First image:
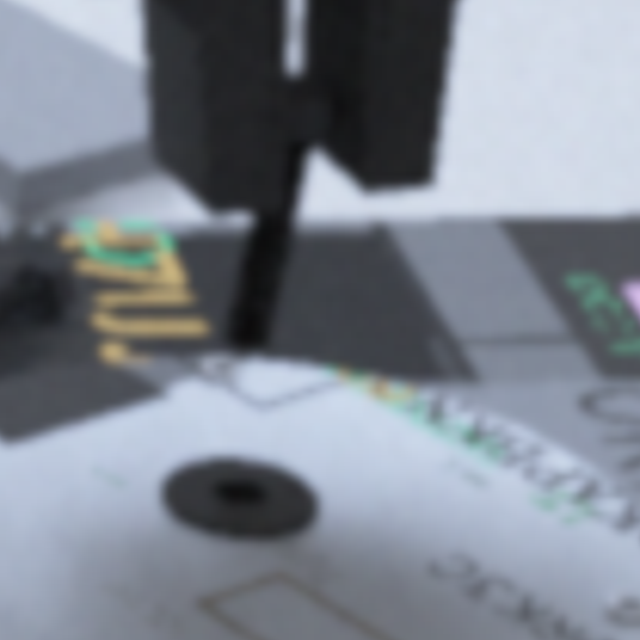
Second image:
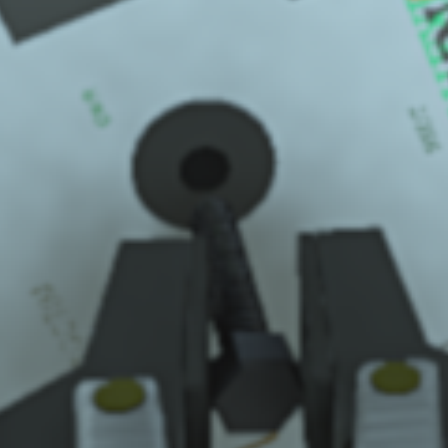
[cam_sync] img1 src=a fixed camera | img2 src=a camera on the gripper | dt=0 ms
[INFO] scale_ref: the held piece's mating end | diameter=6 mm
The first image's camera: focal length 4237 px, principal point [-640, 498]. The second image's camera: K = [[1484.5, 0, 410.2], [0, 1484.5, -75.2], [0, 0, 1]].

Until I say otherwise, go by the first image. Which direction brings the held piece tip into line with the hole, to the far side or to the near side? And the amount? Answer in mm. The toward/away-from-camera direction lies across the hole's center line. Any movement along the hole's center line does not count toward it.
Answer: 3.2 mm to the near side
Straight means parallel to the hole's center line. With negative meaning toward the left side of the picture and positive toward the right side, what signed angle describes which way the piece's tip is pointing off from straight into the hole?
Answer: -5°
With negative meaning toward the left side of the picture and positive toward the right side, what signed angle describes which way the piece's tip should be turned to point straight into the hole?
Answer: +5°
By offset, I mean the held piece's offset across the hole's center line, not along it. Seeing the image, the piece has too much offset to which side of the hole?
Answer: The left
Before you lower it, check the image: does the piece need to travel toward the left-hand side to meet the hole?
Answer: No
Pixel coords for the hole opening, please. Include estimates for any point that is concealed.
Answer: [240, 492]
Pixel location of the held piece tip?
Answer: [245, 342]
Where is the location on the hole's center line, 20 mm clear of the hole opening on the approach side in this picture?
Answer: [257, 350]
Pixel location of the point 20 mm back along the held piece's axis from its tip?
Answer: [278, 198]
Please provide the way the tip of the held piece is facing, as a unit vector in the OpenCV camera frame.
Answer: [-0.09, 0.85, 0.51]
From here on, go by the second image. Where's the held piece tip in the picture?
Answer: [211, 217]
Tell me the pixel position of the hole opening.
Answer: [204, 169]
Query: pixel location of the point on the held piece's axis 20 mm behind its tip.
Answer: [237, 313]
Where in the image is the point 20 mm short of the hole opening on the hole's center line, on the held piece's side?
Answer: [214, 246]
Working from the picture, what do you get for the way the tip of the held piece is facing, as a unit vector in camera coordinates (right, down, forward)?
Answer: [-0.26, -0.36, 0.90]
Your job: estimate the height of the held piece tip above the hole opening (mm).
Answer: 19.3
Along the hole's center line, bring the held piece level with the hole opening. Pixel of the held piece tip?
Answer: [202, 146]
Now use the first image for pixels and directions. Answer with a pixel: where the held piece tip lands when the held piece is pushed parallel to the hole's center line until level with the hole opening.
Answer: [229, 478]
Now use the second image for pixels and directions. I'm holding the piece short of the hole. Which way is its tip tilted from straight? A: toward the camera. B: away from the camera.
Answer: A
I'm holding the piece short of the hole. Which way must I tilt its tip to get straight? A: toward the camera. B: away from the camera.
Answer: B
